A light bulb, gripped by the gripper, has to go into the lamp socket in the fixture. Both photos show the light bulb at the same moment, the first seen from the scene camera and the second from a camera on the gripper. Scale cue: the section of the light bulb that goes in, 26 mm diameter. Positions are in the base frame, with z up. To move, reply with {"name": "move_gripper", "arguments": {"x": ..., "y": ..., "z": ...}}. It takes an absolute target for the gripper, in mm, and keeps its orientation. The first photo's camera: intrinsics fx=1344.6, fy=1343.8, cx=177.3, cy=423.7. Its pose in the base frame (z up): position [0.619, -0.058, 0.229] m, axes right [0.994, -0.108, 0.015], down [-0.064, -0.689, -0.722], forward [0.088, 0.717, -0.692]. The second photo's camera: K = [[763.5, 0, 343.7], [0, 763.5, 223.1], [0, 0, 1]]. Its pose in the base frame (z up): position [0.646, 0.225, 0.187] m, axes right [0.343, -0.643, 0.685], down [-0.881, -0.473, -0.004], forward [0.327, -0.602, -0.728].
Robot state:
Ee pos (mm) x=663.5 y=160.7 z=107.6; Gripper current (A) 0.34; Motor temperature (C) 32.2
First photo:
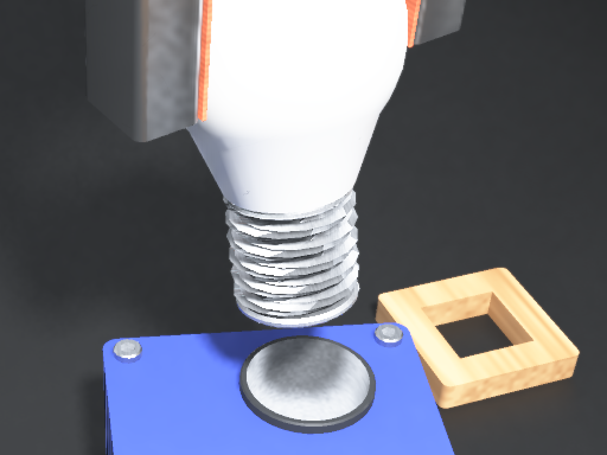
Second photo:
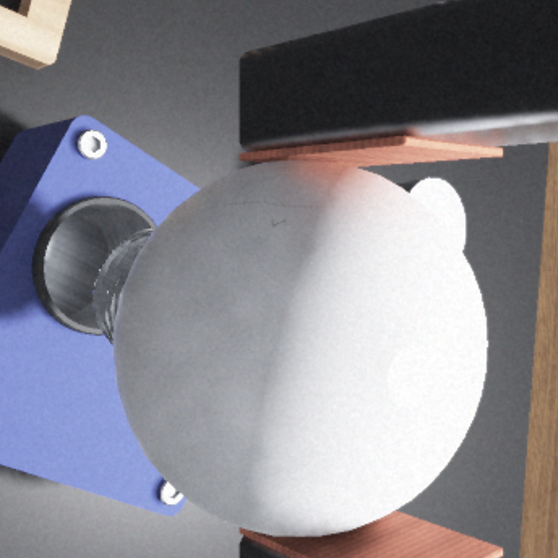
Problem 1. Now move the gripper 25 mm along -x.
{"name": "move_gripper", "arguments": {"x": 638.5, "y": 160.7, "z": 107.6}}
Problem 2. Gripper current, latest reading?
0.34 A
